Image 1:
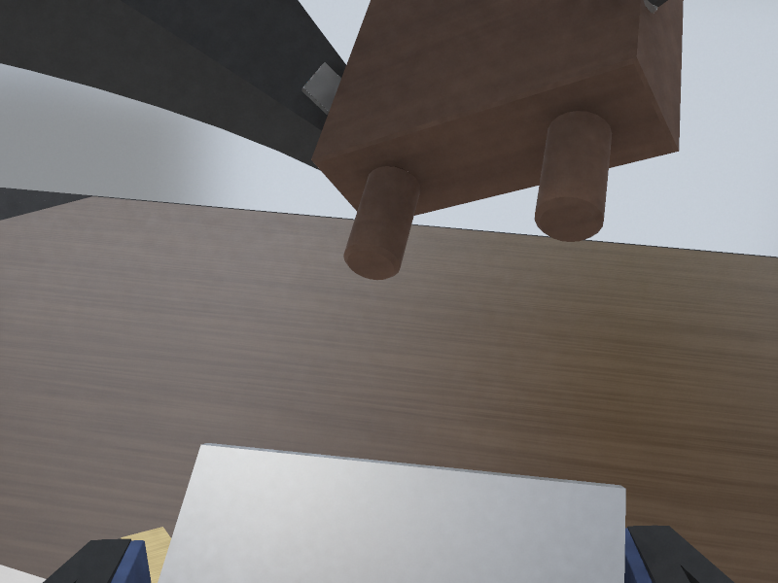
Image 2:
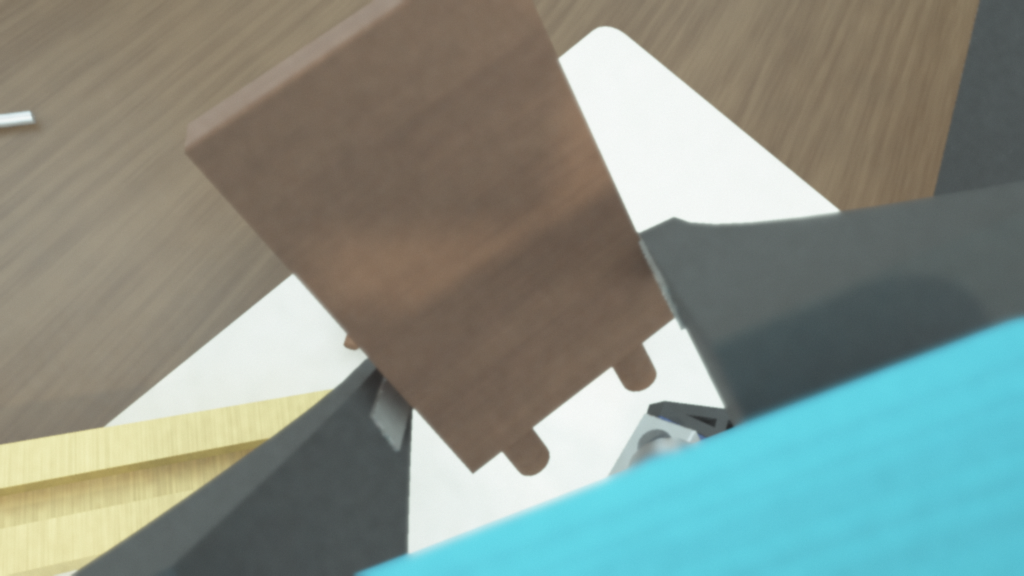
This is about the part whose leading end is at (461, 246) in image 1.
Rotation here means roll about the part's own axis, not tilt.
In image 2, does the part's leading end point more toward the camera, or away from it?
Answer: Away

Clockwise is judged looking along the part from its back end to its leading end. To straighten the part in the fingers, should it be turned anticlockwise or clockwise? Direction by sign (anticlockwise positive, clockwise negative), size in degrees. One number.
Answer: -21

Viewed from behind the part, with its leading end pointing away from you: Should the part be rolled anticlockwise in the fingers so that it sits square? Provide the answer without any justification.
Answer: No

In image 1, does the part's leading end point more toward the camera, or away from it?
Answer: Toward

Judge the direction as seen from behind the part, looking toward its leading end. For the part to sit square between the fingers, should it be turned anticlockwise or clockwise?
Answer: Clockwise

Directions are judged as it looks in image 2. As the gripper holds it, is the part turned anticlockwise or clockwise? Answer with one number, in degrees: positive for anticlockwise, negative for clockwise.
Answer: 21
